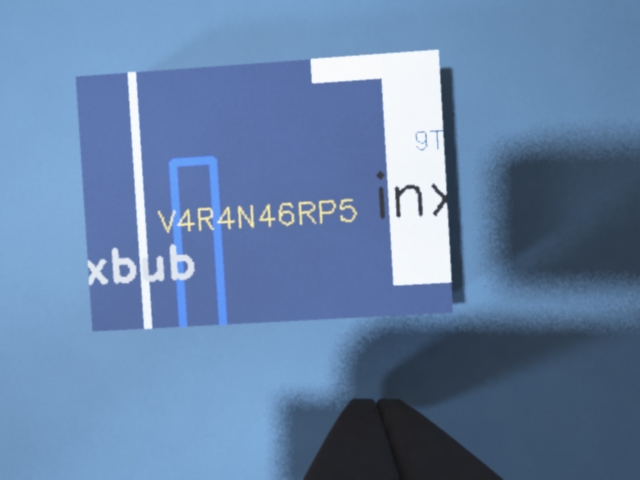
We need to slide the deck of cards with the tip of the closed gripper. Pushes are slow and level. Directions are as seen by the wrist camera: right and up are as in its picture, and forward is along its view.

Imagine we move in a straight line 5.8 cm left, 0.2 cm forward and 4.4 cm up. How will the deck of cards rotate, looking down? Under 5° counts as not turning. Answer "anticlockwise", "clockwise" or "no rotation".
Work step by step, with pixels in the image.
The push goes from (375, 414) to (164, 254).
In the image, it goes mostly left.
The center of mass is at (267, 196).
The push's line passes below the center of mass.
Pushing left, below the center of mass, turns it clockwise.
Answer: clockwise
